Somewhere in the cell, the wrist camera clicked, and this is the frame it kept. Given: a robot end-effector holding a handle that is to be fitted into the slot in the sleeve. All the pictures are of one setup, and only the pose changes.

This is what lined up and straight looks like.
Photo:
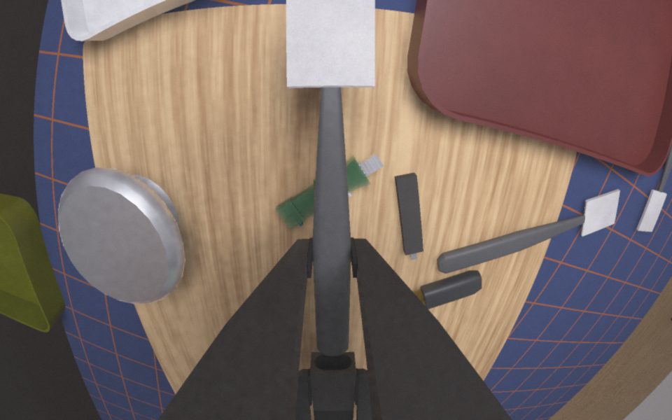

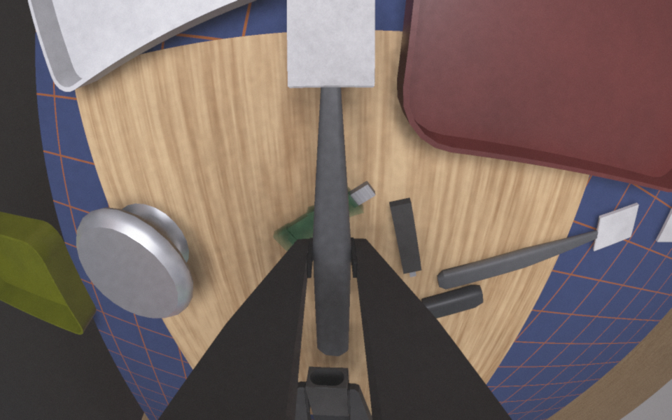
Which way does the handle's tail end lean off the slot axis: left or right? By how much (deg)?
Right, 4 degrees
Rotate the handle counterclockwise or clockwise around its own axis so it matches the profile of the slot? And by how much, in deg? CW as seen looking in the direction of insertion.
Counterclockwise, 3 degrees
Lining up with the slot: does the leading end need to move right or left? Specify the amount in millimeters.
Left, 4.8 mm
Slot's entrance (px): (327, 377)
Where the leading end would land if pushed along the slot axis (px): (336, 380)
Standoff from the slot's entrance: 27.2 mm

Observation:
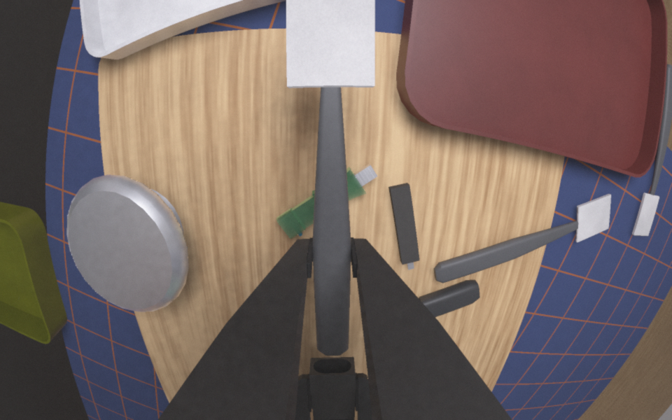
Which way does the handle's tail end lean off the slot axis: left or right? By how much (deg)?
Right, 1 degree
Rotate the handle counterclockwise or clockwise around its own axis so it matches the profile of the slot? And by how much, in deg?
0 degrees
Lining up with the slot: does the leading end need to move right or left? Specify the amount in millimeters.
Left, 0.5 mm
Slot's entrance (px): (332, 365)
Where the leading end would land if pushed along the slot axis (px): (333, 365)
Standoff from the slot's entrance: 9.0 mm

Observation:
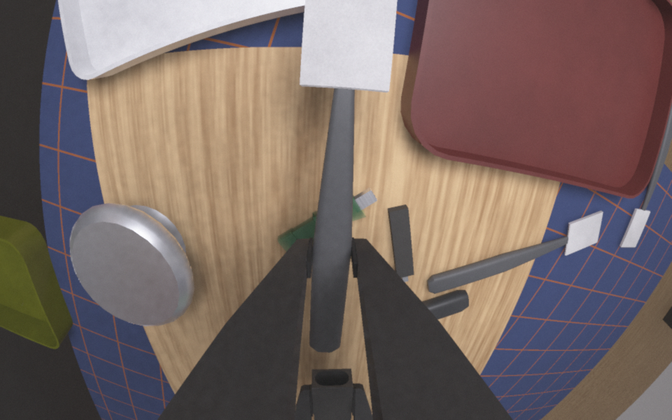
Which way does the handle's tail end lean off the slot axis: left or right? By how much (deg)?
Right, 4 degrees
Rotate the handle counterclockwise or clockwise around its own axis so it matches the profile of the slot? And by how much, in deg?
Counterclockwise, 1 degree
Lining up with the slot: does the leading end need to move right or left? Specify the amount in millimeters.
Right, 3.7 mm
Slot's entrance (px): (332, 378)
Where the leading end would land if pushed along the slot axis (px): (325, 383)
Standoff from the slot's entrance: 28.3 mm
